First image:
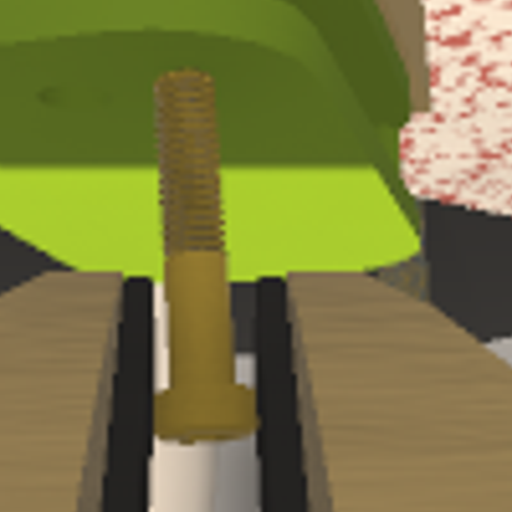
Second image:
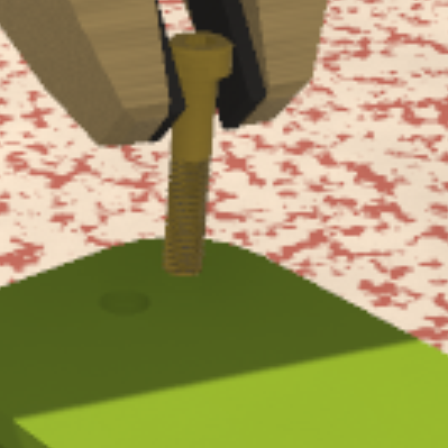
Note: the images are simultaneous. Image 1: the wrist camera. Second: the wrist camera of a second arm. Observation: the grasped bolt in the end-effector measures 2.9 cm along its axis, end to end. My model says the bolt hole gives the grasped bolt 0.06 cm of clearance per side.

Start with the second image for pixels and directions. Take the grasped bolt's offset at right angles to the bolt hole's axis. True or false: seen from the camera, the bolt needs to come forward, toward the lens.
True
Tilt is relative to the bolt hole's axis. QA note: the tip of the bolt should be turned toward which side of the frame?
Right
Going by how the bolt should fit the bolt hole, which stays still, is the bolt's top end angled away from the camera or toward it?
The top end is angled 3 degrees away from the camera.
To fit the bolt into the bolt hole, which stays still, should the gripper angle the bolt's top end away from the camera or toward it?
Angle the top end 3 degrees toward the camera.
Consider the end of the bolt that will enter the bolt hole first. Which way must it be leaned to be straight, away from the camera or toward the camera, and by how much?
Away from the camera, 3°
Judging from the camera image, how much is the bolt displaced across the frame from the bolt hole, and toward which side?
6.8 mm toward the right
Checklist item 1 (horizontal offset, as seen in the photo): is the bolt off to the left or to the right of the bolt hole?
Right
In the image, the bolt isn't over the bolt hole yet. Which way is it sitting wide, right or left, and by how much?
Right, 6.8 mm
